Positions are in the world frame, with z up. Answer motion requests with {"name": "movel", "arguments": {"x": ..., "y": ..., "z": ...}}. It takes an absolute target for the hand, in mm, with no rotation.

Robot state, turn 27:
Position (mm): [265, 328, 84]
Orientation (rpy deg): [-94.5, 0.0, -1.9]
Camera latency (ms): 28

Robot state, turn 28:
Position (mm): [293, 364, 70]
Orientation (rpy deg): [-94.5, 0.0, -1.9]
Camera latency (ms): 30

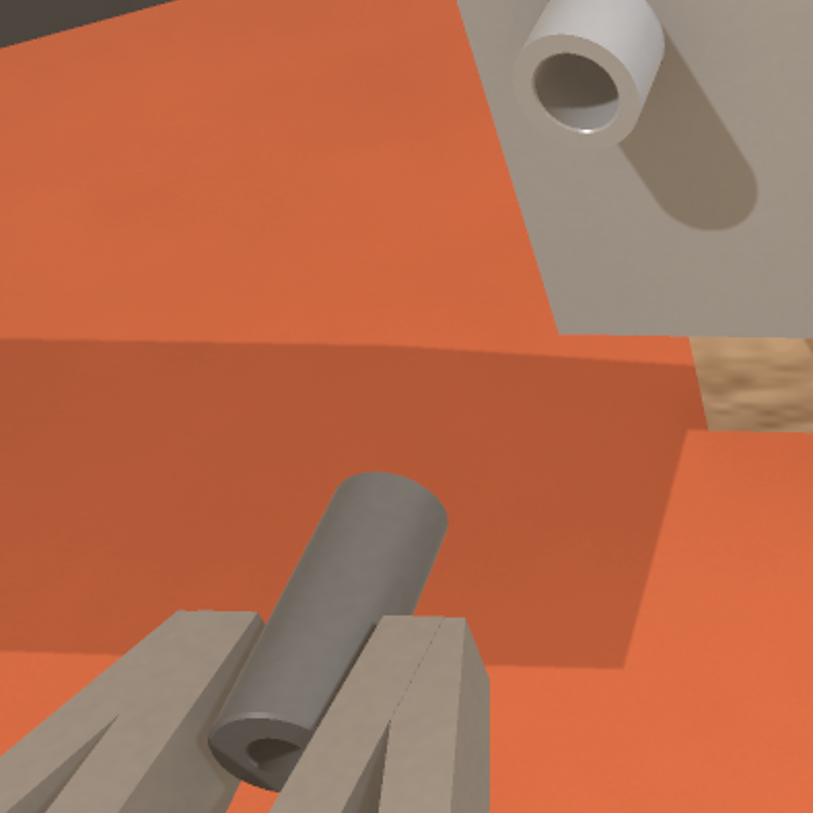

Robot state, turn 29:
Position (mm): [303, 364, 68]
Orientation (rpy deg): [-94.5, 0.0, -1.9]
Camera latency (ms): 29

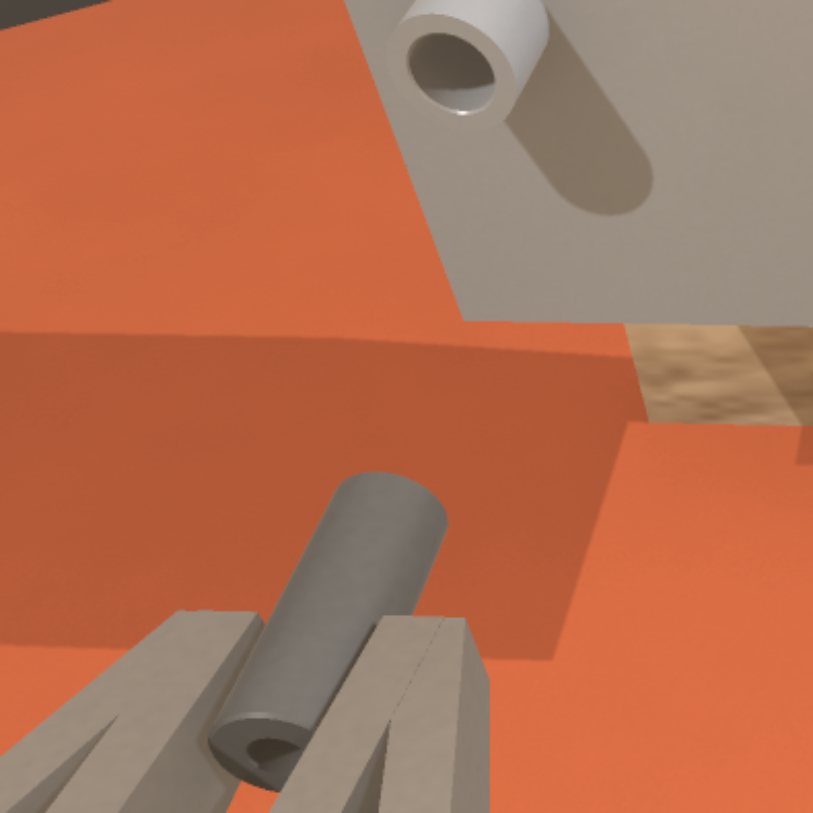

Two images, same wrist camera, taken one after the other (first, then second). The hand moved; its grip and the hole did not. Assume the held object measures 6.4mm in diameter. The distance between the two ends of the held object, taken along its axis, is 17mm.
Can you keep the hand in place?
{"name": "movel", "arguments": {"x": 303, "y": 364, "z": 68}}

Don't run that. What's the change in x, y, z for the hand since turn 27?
[38, 36, -16]
